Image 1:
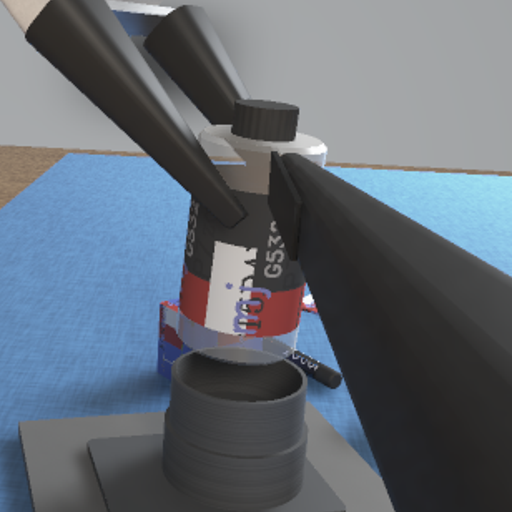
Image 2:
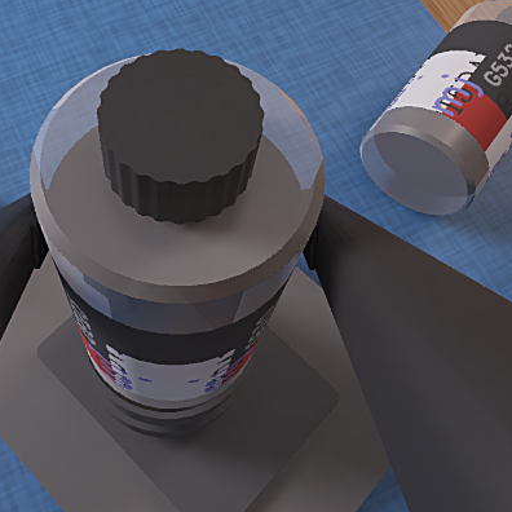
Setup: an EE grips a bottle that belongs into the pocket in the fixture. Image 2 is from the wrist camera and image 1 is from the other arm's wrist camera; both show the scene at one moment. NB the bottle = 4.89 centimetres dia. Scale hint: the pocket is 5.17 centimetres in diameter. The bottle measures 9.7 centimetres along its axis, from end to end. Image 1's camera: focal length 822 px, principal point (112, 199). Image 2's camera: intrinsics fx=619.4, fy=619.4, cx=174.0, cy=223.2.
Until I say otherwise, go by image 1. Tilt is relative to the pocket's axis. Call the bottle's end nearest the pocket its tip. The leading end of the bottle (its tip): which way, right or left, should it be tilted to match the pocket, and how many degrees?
Right, 4°
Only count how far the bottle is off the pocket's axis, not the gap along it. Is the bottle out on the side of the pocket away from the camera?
Yes
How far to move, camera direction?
0.7 mm toward the camera.
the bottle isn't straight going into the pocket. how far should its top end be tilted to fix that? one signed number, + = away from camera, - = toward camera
+2°
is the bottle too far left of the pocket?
yes
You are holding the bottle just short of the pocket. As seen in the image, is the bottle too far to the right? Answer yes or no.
No
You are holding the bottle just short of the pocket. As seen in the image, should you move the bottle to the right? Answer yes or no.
Yes
